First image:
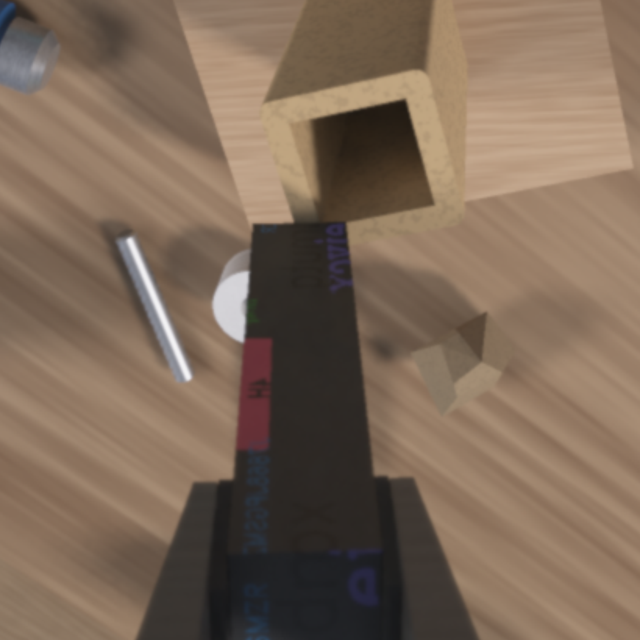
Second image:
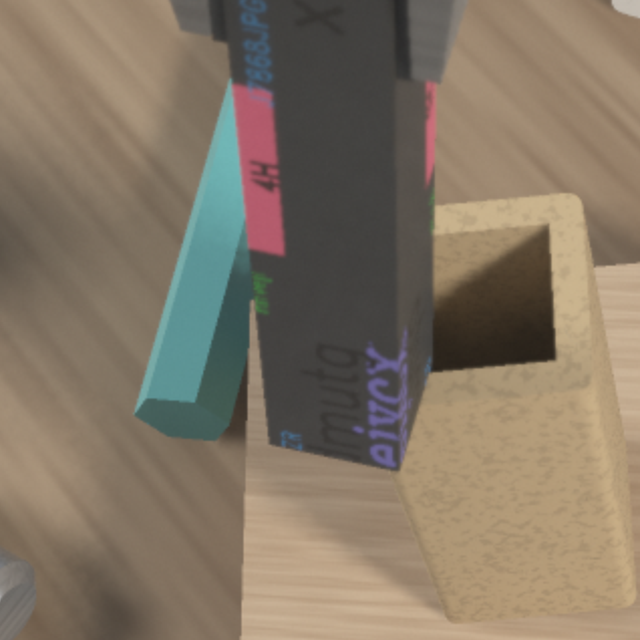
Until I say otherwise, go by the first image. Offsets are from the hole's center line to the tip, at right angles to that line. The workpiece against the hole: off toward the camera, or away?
away
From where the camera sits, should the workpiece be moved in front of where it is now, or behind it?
in front
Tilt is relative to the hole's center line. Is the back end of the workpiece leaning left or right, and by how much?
Right, 7°
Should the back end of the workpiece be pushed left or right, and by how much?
Left, 7°
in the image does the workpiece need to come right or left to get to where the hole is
right
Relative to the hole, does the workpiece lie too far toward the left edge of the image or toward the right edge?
It lies too far toward the left edge.
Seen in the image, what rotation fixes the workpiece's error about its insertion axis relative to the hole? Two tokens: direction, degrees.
anticlockwise 15
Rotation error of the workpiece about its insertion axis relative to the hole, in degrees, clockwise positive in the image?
+15
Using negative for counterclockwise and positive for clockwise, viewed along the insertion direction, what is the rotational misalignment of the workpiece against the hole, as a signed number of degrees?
+15°
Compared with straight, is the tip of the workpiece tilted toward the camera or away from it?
The tip is tilted 7° away from the camera.
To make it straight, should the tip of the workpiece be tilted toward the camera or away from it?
The tip should be tilted 7° toward the camera.
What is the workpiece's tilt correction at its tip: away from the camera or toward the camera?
The tip needs 7° toward the camera.
